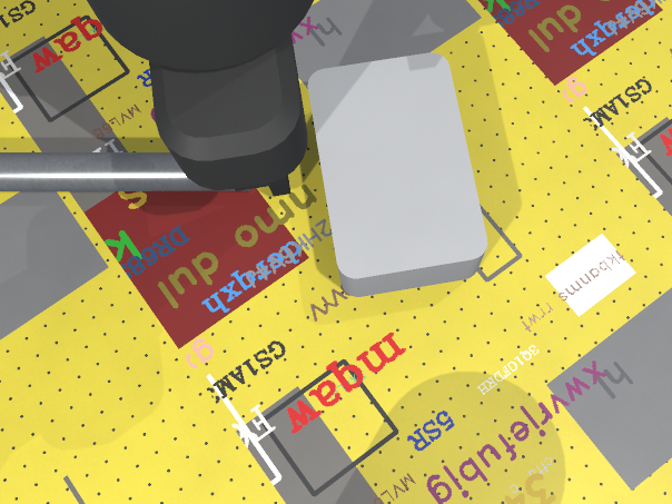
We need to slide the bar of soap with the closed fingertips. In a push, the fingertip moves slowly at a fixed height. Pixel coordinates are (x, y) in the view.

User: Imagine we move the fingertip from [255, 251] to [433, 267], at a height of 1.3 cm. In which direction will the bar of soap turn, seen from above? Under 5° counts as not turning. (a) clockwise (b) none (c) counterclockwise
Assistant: c
